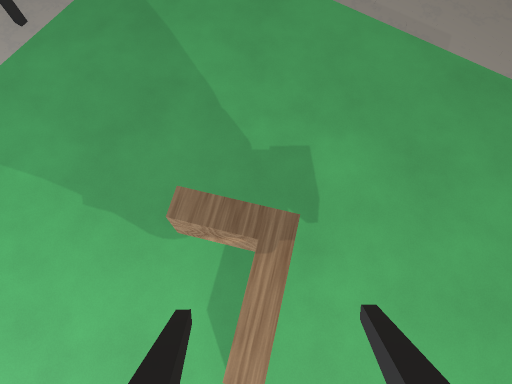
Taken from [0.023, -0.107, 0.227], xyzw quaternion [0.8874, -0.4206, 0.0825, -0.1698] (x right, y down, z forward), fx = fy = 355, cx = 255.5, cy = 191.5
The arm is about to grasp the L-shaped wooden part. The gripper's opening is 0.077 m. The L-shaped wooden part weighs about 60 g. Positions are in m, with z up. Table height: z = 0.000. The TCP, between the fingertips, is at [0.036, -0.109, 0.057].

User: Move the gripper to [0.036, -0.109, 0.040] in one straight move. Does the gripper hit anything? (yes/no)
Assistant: no

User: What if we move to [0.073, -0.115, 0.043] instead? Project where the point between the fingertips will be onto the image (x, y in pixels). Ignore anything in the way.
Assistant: [328, 264]

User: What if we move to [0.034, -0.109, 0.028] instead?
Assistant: [271, 318]

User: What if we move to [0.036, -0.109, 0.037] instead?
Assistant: [273, 315]

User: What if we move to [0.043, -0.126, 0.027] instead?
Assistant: [306, 325]
